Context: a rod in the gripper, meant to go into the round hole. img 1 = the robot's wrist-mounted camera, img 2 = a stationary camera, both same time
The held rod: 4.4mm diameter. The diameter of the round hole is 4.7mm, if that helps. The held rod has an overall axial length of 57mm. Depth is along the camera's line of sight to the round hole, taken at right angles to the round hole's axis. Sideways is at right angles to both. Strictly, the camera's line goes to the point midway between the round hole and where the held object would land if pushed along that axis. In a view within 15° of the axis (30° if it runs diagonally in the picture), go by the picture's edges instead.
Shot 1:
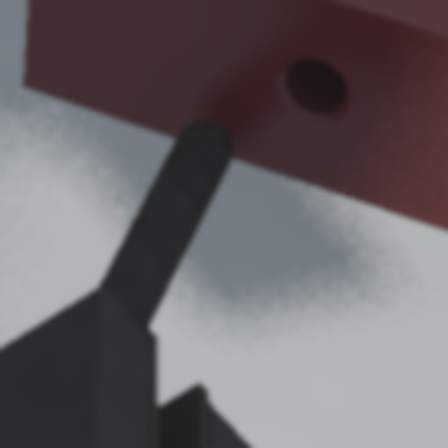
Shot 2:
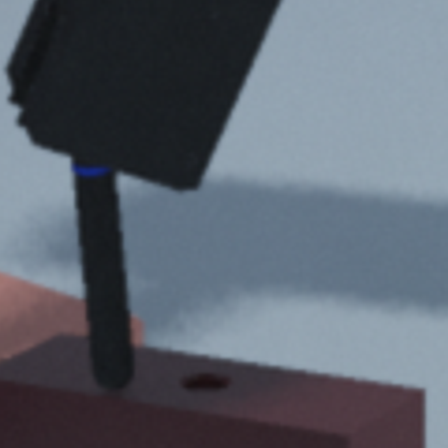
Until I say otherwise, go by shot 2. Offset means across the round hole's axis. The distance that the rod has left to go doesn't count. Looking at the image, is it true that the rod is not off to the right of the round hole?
Yes

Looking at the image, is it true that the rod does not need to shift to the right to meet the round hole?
No

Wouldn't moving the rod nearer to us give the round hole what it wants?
No

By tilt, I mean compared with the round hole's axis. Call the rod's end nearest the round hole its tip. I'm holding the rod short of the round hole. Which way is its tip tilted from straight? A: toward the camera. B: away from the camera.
B

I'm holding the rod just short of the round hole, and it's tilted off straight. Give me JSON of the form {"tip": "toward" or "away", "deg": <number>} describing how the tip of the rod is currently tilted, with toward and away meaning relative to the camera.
{"tip": "away", "deg": 11.0}

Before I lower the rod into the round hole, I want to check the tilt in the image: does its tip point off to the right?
Yes
